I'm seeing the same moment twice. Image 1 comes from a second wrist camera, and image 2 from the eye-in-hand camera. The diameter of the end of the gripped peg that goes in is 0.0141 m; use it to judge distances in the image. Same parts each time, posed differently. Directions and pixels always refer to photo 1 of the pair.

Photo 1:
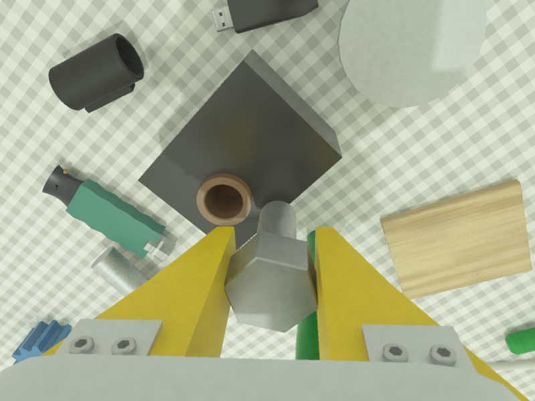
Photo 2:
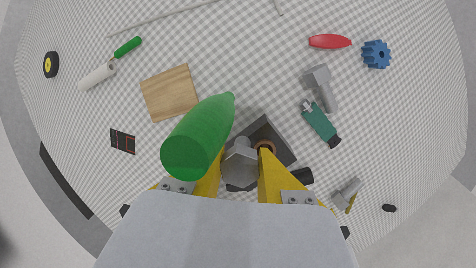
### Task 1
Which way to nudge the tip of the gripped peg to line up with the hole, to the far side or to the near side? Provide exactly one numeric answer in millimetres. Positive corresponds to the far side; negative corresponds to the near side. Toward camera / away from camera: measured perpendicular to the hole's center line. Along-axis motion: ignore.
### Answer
-1.3
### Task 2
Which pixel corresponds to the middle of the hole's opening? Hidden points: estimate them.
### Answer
(223, 202)
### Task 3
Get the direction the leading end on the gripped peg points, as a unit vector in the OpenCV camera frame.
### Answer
[0.06, -0.46, 0.89]

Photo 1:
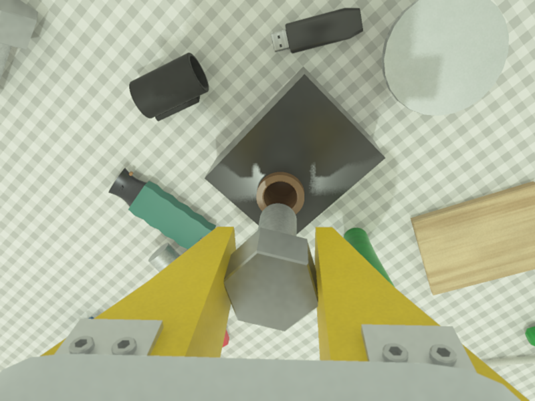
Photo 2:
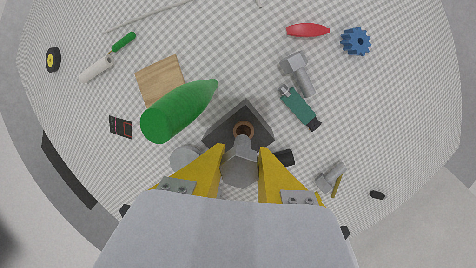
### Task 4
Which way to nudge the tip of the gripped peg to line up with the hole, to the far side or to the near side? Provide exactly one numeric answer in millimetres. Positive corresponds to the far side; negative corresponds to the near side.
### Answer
0.0
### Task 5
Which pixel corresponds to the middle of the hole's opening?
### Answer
(280, 197)
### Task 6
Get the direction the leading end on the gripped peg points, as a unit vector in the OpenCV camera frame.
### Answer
[0.07, -0.40, 0.91]
